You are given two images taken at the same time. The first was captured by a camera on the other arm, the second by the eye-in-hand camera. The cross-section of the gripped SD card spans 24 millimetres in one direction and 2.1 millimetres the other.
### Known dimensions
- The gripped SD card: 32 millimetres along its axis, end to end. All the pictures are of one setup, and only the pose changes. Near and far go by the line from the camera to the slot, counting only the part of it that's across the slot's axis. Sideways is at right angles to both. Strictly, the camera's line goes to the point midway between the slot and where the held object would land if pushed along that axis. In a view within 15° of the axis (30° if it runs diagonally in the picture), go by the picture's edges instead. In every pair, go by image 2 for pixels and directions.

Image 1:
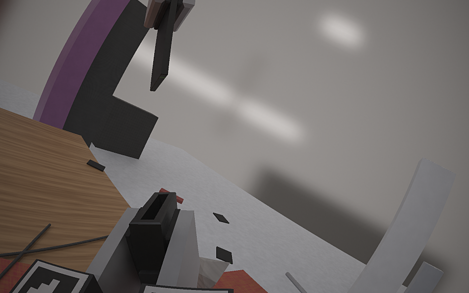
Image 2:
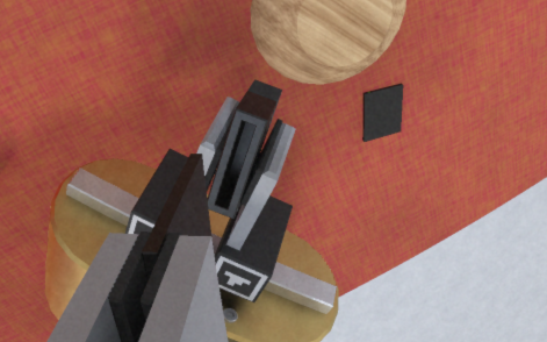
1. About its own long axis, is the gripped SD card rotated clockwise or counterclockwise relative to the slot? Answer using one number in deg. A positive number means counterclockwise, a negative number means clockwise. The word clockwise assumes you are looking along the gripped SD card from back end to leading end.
21
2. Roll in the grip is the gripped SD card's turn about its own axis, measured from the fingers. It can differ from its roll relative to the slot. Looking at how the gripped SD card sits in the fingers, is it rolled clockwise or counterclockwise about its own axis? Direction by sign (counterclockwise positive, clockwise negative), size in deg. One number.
0
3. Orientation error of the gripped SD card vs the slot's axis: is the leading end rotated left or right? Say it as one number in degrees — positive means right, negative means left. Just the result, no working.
-4
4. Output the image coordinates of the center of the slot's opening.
(234, 167)

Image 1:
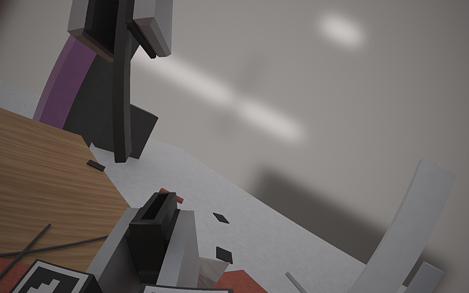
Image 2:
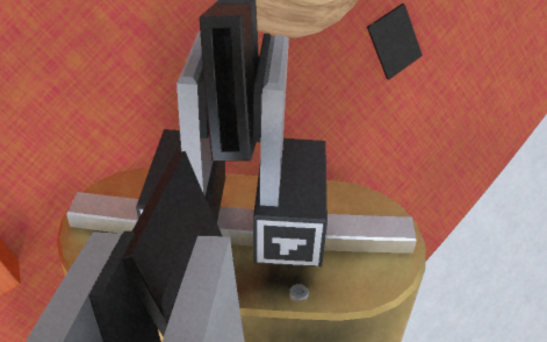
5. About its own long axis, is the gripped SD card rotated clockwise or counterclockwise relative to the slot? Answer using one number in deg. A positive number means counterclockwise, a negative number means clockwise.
16
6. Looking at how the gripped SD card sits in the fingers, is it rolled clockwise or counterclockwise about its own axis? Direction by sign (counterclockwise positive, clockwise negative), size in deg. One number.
16
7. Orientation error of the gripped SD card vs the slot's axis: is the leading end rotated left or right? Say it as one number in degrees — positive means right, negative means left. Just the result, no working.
0
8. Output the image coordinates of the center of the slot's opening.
(225, 92)

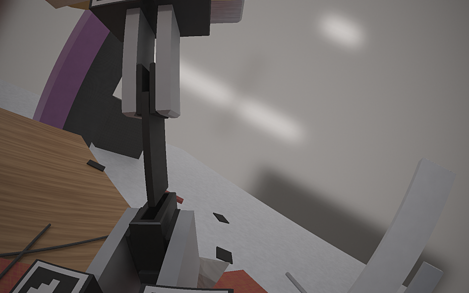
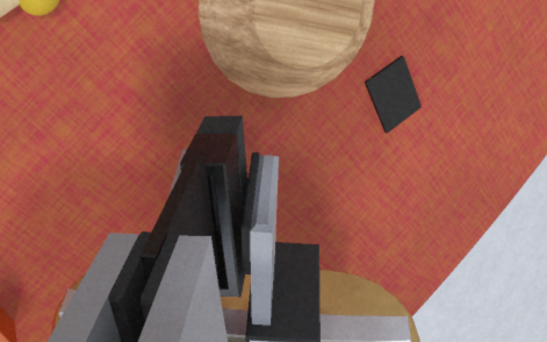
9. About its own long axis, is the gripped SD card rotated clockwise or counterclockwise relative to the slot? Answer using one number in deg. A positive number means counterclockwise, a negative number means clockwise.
0
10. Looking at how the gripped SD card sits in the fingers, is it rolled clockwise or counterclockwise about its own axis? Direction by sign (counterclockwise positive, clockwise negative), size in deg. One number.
0
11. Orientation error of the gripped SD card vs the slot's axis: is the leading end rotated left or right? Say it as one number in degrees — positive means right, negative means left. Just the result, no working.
0
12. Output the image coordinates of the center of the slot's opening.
(211, 235)

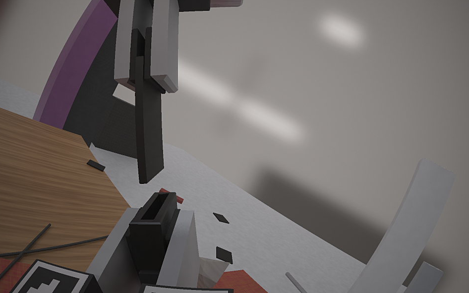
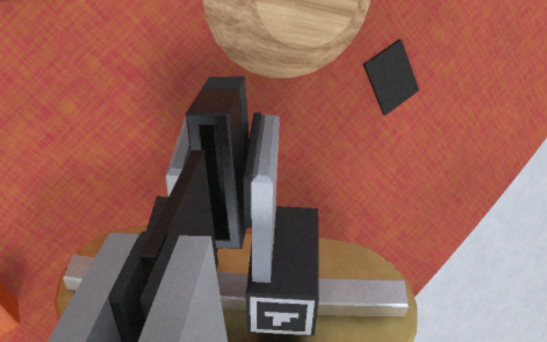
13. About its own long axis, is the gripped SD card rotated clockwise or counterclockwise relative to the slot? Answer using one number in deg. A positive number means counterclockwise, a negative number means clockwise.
0
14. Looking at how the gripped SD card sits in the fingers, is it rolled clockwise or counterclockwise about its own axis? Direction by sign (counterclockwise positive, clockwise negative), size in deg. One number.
0
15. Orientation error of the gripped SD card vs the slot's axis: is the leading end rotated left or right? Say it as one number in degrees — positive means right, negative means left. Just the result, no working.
0
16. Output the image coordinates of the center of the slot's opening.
(214, 186)

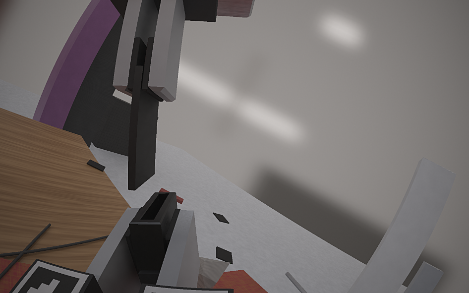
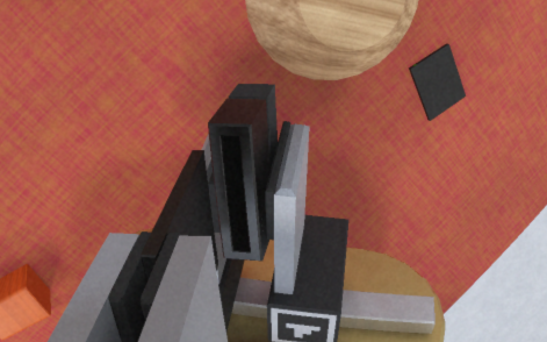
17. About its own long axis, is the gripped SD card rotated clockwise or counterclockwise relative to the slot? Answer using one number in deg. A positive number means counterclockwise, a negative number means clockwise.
0
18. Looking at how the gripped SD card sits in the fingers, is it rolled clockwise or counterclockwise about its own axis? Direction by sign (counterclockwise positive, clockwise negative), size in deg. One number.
0
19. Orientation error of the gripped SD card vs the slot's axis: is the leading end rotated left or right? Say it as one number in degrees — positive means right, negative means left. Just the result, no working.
-5
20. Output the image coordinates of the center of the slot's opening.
(235, 197)
